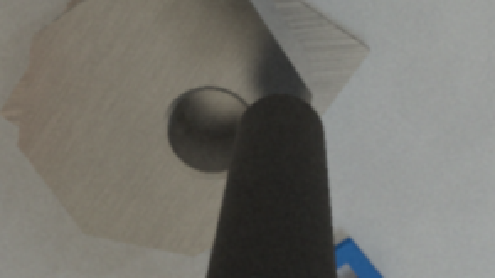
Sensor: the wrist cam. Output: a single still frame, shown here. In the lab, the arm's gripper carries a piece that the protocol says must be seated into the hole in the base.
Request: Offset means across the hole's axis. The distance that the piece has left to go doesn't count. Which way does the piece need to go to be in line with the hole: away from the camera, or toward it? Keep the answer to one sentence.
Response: It needs to go away from the camera.
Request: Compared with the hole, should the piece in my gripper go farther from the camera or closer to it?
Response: It should go farther from the camera.
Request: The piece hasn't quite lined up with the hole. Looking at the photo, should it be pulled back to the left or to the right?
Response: It should be pulled back to the left.
